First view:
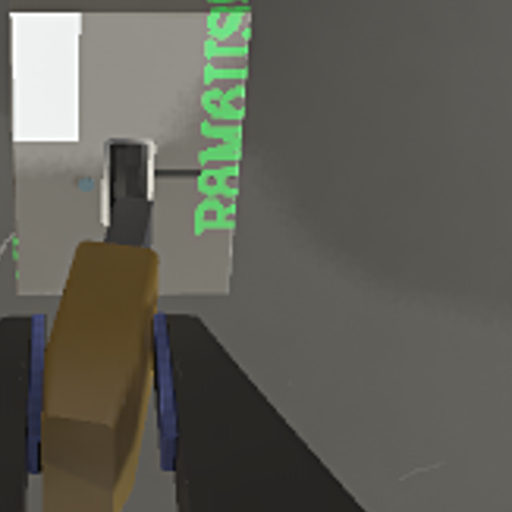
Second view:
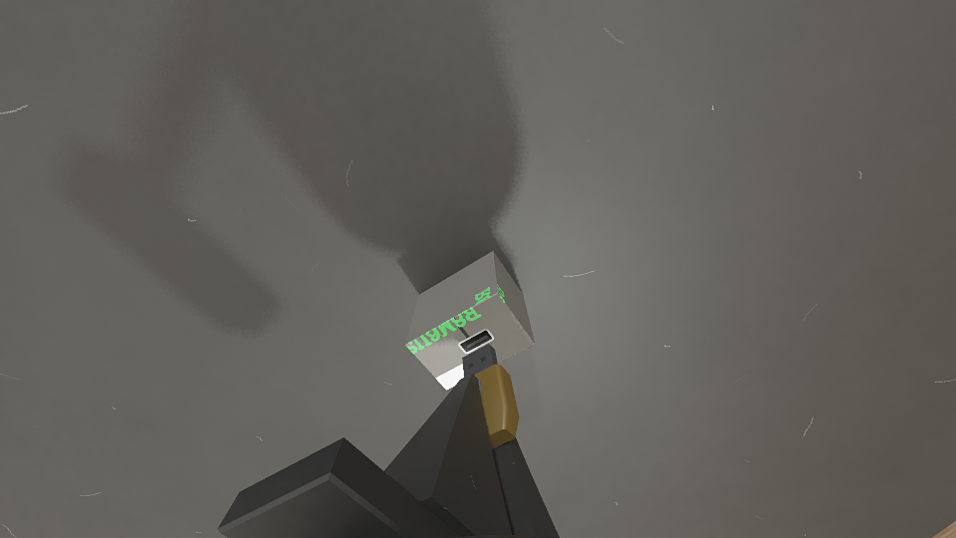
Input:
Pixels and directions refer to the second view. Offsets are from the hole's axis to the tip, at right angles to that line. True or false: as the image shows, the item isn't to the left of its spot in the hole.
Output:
True

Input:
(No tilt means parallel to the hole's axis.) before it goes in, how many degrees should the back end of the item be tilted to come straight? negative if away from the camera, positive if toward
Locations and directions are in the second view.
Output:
+10°

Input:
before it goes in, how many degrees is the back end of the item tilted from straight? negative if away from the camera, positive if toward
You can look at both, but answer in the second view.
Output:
-10°

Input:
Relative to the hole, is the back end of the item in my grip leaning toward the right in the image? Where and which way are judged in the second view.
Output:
Yes

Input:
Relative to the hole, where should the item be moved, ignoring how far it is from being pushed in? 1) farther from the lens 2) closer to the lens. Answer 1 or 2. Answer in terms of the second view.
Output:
1

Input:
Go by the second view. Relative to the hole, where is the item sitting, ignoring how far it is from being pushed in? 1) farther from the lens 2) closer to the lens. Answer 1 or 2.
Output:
2

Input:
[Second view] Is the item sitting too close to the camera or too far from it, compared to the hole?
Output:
Too close
